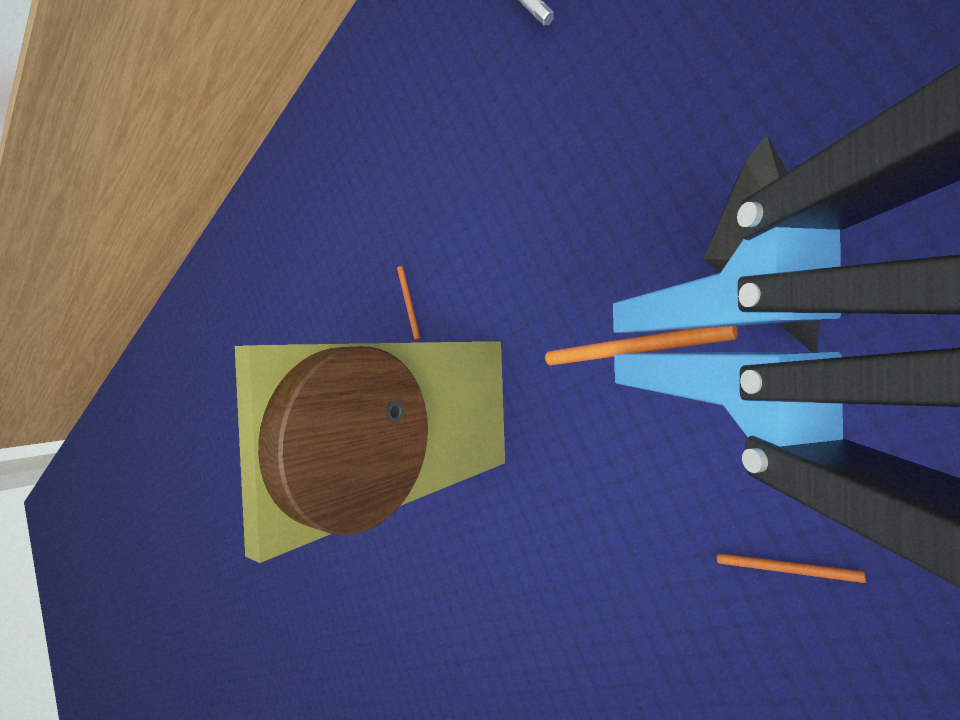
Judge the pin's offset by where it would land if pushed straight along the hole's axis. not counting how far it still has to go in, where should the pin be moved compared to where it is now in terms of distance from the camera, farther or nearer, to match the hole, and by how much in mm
farther, 7.2 mm

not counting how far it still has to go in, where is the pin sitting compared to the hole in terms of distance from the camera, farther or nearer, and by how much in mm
nearer, 7.2 mm

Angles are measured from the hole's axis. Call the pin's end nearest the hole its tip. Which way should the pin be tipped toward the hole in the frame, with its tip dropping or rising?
rising

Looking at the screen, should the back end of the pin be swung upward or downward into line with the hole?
downward

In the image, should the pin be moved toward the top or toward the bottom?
Bottom

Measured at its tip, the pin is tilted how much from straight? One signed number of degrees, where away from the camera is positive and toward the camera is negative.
+8°
